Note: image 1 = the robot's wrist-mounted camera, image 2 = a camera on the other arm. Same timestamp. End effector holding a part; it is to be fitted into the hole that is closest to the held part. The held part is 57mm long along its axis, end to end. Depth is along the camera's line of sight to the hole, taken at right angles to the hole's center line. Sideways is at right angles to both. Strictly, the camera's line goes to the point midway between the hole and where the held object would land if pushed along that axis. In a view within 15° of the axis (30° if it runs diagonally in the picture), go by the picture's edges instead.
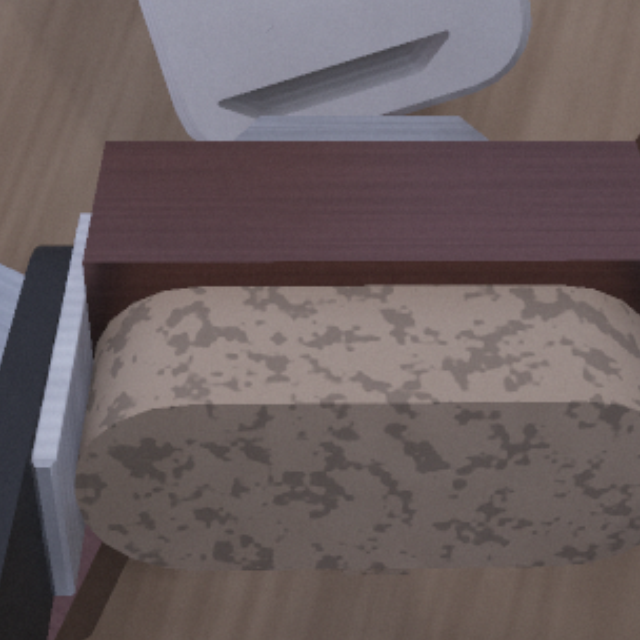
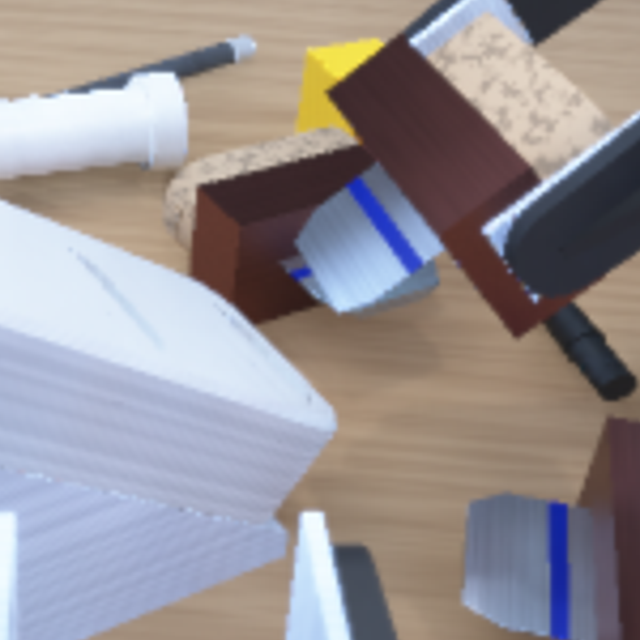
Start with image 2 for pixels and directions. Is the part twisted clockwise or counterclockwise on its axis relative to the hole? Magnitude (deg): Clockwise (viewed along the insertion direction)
15° clockwise
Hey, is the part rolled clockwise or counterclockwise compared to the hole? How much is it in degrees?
15° clockwise
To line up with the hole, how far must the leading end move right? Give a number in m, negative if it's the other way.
0.0000
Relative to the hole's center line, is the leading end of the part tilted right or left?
Left
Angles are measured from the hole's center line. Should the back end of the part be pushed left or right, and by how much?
Left, 17°
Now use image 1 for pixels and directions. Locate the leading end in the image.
[359, 126]
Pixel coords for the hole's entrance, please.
[338, 81]
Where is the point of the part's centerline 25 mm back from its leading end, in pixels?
[368, 259]
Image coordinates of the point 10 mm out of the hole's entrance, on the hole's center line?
[349, 105]
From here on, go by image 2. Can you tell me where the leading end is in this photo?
[319, 281]
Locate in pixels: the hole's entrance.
[266, 354]
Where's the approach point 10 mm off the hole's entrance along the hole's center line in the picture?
[295, 314]
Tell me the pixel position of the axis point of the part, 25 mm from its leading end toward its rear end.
[424, 202]
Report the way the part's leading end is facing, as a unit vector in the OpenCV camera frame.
[-0.77, 0.60, 0.22]
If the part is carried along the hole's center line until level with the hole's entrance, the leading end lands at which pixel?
[266, 354]
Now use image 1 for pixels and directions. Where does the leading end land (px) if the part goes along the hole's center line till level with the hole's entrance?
[338, 81]
